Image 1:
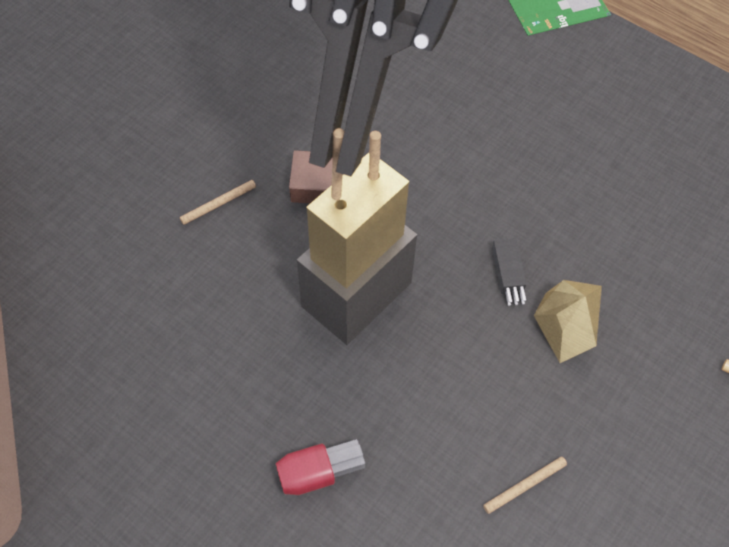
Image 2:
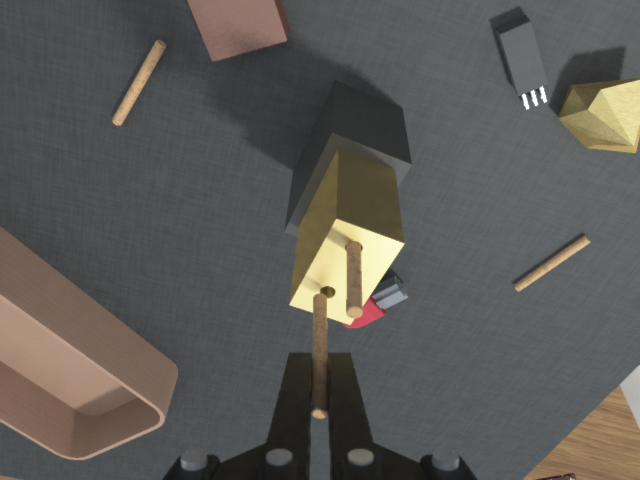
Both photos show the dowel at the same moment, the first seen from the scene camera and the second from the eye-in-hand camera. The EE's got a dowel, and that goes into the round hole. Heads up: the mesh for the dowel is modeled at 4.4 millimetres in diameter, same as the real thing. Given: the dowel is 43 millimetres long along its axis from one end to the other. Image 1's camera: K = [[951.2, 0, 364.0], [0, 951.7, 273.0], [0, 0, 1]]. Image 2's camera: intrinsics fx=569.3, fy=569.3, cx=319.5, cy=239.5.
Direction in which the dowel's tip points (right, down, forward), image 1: [-0.05, 0.47, 0.88]
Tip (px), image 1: [336, 196]
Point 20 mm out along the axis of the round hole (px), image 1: [340, 176]
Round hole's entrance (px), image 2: [327, 292]
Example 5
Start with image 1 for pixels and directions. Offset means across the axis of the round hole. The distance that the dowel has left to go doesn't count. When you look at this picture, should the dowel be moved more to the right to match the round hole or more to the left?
right
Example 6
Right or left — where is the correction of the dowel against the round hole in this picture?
Right
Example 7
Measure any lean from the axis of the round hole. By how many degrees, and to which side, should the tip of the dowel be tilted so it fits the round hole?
2° to the right
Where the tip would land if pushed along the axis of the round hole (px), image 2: [320, 290]
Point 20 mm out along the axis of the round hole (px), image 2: [325, 338]
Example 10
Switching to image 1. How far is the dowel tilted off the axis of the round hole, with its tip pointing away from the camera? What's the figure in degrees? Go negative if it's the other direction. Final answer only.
1
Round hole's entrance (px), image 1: [340, 204]
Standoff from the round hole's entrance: 4 mm
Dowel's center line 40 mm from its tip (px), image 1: [339, 137]
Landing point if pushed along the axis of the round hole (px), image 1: [336, 201]
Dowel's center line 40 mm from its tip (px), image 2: [319, 403]
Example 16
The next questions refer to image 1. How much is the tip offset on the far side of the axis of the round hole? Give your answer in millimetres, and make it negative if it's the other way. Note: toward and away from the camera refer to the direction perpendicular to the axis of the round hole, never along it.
2
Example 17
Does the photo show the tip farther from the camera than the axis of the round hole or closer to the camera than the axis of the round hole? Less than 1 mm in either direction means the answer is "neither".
Farther
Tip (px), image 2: [319, 297]
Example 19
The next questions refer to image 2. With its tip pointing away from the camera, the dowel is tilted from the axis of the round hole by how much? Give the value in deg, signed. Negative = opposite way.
0
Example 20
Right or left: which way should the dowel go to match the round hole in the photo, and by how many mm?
Right, 2 mm
